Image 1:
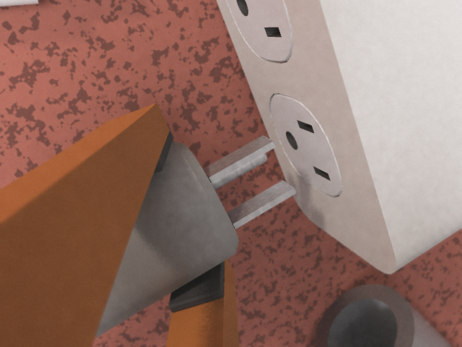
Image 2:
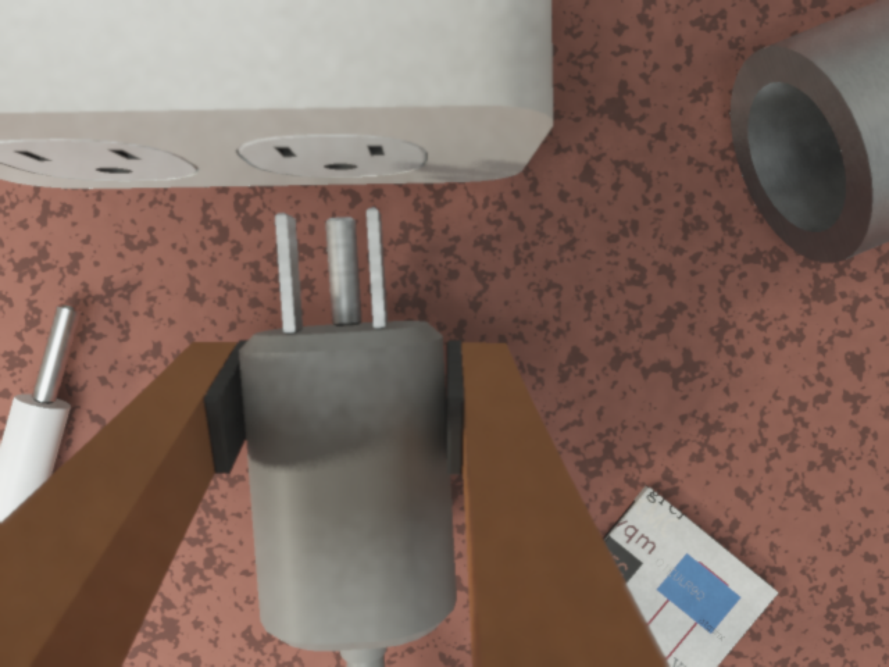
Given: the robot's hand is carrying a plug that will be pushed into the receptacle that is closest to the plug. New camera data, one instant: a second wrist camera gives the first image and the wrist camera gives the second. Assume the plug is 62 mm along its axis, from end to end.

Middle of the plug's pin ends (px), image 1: (271, 158)
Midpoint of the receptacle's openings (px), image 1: (303, 145)
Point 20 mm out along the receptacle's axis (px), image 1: (232, 184)
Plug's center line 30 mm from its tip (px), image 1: (162, 220)
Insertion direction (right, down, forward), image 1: [0.86, -0.47, 0.20]
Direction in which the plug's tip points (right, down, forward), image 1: [0.86, -0.49, 0.15]
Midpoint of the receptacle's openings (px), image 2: (335, 159)
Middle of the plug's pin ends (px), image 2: (334, 215)
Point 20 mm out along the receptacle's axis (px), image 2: (339, 294)
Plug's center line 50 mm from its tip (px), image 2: (356, 538)
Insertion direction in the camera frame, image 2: [-0.02, -1.00, -0.04]
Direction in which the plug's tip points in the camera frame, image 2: [-0.05, -1.00, -0.08]
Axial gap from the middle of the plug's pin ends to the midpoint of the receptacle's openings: 8 mm
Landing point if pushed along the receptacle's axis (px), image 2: (333, 160)
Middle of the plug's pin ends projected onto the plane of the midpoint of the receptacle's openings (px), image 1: (299, 142)

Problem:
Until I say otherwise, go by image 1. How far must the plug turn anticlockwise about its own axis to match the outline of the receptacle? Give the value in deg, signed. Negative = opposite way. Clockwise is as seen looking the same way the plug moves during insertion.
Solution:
-1

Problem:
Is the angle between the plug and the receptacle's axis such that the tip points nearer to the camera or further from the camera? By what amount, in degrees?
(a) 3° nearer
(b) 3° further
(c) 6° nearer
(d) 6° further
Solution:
a

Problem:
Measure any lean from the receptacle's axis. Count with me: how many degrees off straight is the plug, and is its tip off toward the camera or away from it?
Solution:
3 degrees, toward the camera.

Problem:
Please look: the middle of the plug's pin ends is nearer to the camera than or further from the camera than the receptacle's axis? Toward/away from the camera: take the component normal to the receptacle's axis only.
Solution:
Further

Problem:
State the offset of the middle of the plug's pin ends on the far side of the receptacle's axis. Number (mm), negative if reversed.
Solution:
+1

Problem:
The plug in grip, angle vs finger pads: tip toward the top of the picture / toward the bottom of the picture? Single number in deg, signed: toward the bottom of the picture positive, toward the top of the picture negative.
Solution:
-3

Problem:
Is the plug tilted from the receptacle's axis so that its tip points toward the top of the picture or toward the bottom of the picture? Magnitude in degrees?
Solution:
Up, 1°

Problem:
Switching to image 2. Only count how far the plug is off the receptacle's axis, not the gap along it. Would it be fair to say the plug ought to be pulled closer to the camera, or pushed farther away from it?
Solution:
pulled
